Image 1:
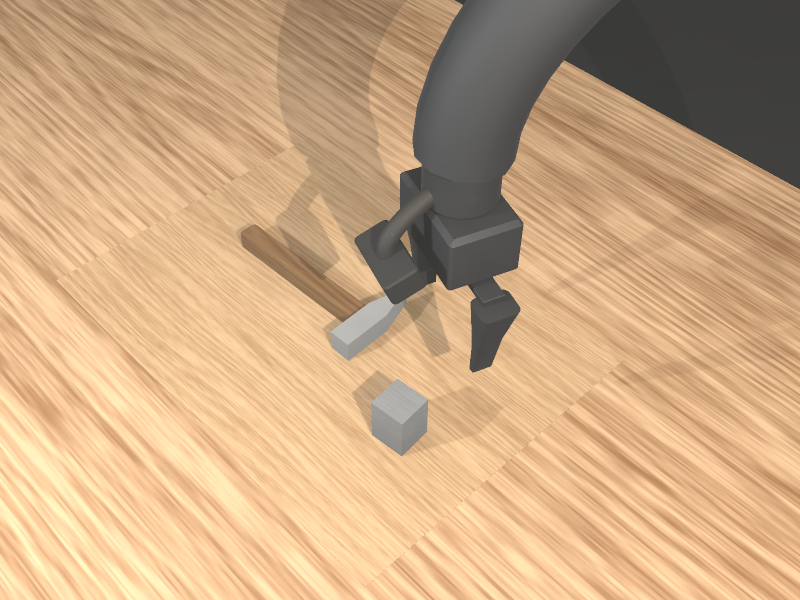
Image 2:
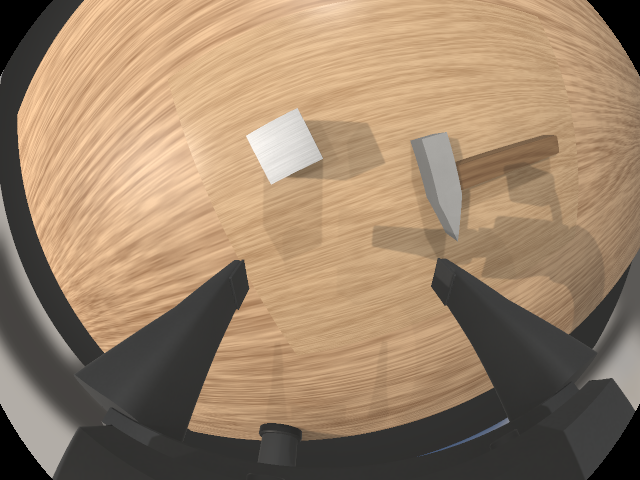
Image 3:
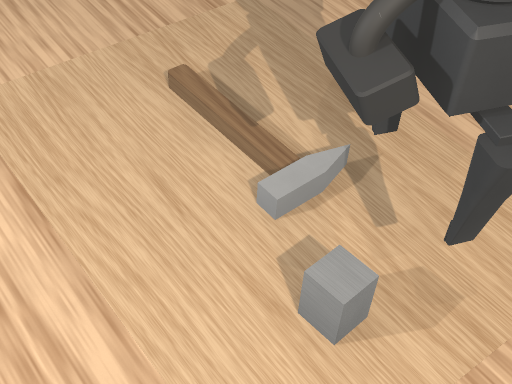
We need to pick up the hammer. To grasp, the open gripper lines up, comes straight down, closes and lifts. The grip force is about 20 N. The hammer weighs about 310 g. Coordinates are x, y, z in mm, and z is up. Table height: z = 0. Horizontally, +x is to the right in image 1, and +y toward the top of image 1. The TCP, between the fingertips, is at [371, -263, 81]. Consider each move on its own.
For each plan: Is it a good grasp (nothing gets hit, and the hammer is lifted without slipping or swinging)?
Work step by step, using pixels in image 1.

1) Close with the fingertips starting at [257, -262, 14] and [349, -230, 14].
Open fingertips: [320, 372] and [424, 344]
Their height above the table: 14 mm
Way in: clear.
Between the pads: nothing. They close 6 mm to the side of it.
Answer: No

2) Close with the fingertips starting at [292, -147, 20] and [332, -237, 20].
Open fingertips: [363, 274] and [405, 345]
Their height above the table: 20 mm
Way in: clear.
The fingers overlap it by 3 mm from their tips.
Width at the pads: 24 mm
Once gripped, the pads press on it about 10° from head-on.
Weight: about 310 g
Center of mass: [359, 319], 23 mm horizontally from the middle of where it's gripped
The pads can hold that.
Answer: Yes

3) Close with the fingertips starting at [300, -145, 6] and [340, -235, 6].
Open fingertips: [371, 282] and [413, 353]
Their height above the table: 6 mm
Way in: clear.
The fingers overlap it by 17 mm from their tips.
Width at the pads: 21 mm
Once gripped, the pads press on it about 15° from head-on.
Weight: about 310 g
Center of mass: [359, 319], 30 mm horizontally from the middle of where it's gripped
The pads can hold that.
Answer: Yes
